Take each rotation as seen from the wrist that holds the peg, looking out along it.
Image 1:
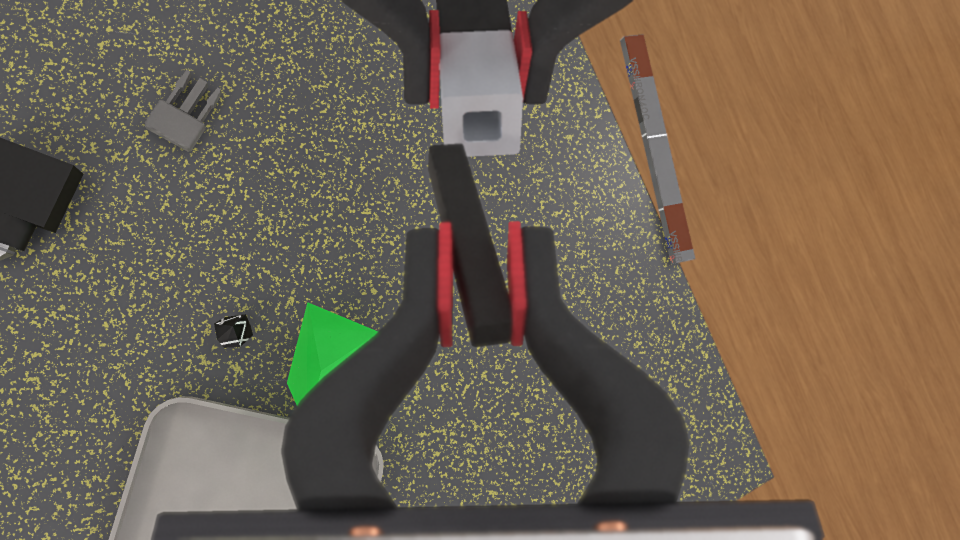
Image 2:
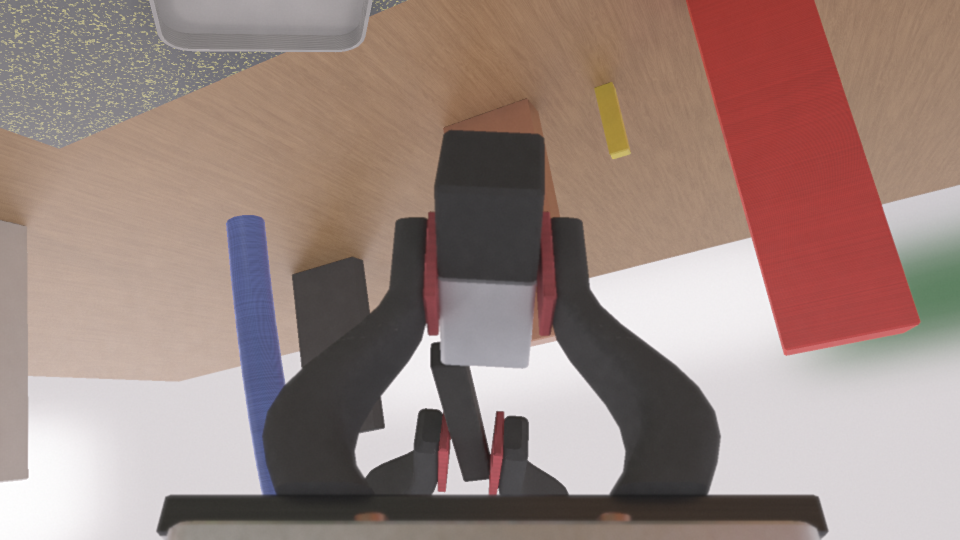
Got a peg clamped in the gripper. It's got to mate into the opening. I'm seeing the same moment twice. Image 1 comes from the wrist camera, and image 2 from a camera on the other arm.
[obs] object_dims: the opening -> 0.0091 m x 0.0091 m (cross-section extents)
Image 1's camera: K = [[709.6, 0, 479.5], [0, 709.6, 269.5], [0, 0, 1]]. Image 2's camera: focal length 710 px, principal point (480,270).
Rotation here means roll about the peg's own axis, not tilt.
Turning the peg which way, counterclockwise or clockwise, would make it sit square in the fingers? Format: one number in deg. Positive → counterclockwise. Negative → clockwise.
5.8

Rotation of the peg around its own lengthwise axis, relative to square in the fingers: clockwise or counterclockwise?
Clockwise
